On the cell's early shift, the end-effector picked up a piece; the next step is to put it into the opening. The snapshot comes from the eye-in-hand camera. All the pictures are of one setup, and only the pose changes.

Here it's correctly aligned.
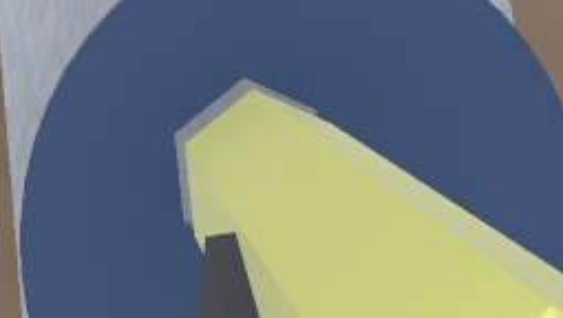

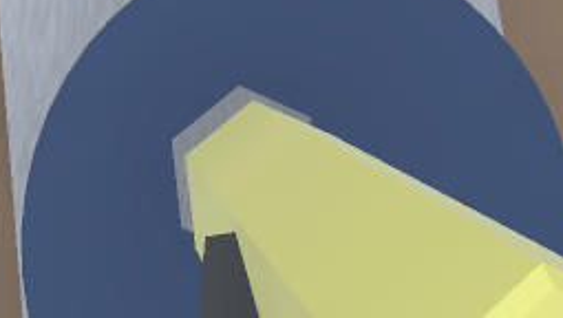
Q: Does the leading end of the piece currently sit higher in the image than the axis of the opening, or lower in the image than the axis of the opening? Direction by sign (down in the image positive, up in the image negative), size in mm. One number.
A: 0.4
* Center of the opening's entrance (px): (250, 174)
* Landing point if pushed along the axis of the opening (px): (250, 177)

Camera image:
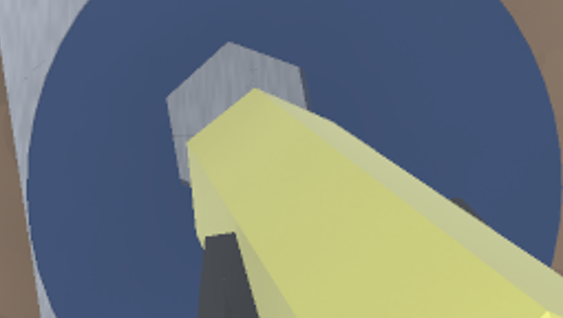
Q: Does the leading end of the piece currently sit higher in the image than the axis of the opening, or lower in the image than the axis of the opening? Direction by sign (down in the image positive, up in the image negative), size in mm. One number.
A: 5.5
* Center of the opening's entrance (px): (243, 125)
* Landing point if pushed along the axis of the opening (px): (245, 154)

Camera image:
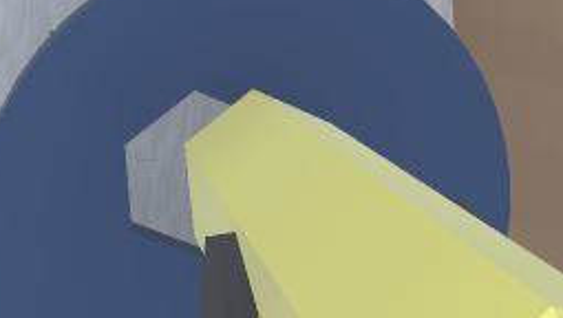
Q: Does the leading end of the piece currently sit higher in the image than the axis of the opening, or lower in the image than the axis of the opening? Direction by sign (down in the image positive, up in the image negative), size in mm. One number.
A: -4.1
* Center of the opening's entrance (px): (201, 175)
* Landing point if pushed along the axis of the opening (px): (243, 150)

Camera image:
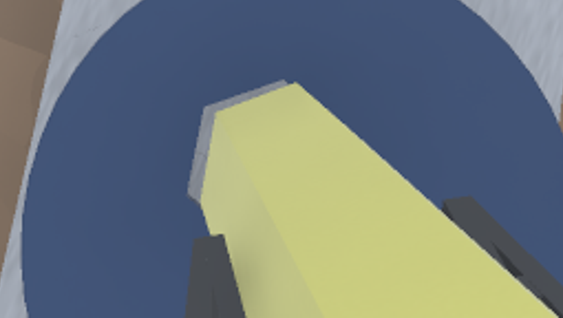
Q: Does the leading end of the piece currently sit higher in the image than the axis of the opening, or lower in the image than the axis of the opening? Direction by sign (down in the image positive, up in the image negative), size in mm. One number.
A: -2.0
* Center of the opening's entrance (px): (267, 166)
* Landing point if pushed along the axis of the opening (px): (270, 155)

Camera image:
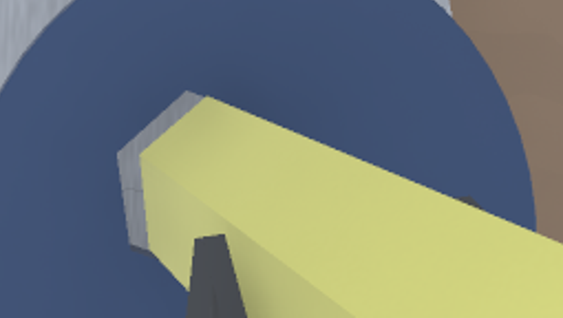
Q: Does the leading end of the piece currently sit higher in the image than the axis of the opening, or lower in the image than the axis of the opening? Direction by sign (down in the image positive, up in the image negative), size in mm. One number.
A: -0.2
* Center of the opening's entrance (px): (201, 184)
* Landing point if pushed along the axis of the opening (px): (212, 182)

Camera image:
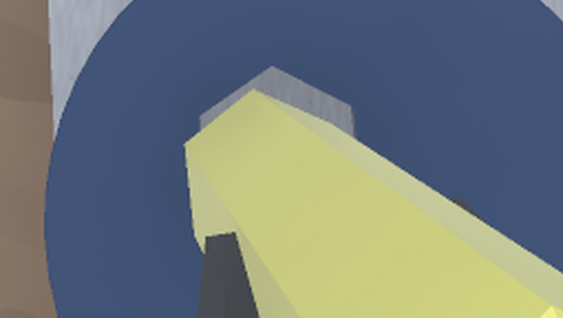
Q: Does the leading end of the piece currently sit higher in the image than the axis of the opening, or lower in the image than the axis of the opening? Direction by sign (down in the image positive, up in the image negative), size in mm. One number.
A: 2.5
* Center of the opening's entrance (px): (280, 159)
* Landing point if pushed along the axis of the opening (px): (261, 173)
